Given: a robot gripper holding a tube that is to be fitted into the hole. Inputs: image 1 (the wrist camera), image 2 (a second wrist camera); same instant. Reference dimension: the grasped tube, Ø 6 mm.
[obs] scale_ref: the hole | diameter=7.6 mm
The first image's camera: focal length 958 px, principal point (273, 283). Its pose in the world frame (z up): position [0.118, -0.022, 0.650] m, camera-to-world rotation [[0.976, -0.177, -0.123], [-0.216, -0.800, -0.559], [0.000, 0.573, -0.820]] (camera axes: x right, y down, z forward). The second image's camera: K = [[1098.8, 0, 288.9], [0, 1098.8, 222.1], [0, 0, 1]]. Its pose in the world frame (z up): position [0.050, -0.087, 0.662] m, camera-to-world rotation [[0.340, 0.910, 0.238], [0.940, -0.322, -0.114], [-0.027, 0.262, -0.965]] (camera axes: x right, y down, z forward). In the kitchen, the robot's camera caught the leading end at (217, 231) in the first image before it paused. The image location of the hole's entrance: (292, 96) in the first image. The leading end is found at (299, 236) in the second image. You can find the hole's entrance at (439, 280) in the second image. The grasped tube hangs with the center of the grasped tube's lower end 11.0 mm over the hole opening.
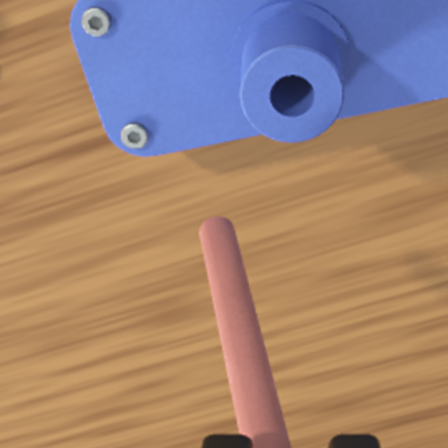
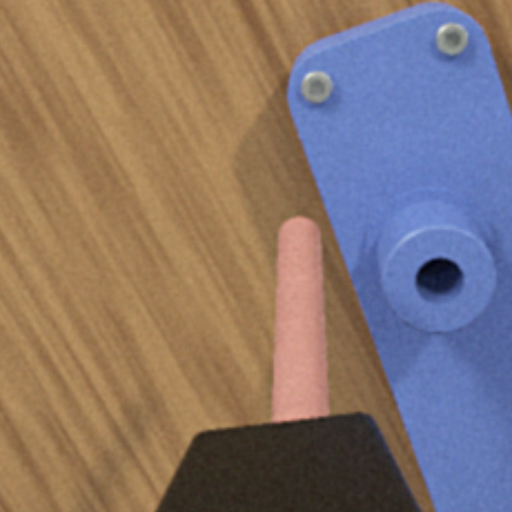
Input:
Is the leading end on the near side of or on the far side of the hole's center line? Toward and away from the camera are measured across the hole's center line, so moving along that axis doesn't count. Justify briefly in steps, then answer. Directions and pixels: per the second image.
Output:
The second image: leading end at (299, 236), hole at (439, 280)
The first image: leading end at (217, 231), hole at (292, 96)
Let g be the gap along the axis, d the offset away from the second image's camera, and s the offset to the right in the second image
s ≈ -19.4 mm
In the second image it looks -12.1 mm out along the axis: 0.33 g + 0.93 d + 0.16 s = -12.1
In the first image it looks 22.1 mm out along the axis: 0.41 g + 0.01 d - 0.91 s = 22.1
Solving: g = 11.2 mm, d = -13.6 mm
Final answer: Near side
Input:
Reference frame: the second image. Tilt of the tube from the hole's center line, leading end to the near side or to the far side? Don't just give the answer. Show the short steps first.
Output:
Leading end at (299, 236)
30 mm back along its center line: (300, 346)
If it were straight, that would be at (294, 307)
The difference has a component of 40.6 px to the far side
At about 8.06 px/mm, that's 40.6 / 8.06 = 5.0 mm
Its tail end leans asin(5.0 / 30) = 10° that way, so its leading end points to the near side
Final answer: Near side
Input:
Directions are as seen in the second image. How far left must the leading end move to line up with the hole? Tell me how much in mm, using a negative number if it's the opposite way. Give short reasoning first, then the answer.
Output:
Leading end at (299, 236), hole at (439, 280)
Gap along the axis ≈ 11.0 mm
Pushed straight in, it lands at (300, 216)
Its miss has a component of 127.1 px left
Scale that way ≈ 6.55 px/mm
Offset = 127.1 / 6.55 = 19.4 mm
Final answer: -19.4
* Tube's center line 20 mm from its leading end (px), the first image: (232, 299)
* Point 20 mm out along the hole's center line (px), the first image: (294, 150)
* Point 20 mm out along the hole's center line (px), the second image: (454, 326)
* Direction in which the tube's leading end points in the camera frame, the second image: [0.01, -0.42, 0.91]
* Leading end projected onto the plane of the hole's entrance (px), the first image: (220, 199)
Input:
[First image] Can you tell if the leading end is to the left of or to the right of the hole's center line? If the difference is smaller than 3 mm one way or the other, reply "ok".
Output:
Left
